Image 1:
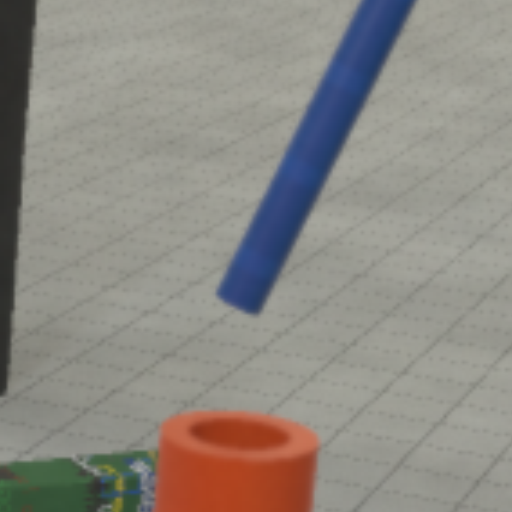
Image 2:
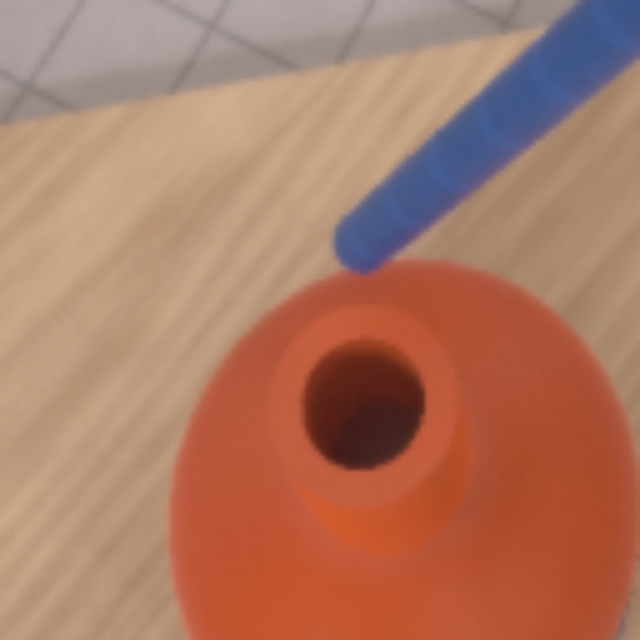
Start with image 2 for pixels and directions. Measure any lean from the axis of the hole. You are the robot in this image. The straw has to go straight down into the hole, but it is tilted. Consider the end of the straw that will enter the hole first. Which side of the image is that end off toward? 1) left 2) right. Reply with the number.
1

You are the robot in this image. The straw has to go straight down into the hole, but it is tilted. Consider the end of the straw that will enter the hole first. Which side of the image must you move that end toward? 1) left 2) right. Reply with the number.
2

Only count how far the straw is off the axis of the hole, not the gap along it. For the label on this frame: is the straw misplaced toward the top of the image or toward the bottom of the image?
Top

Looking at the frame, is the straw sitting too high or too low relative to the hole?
Too high
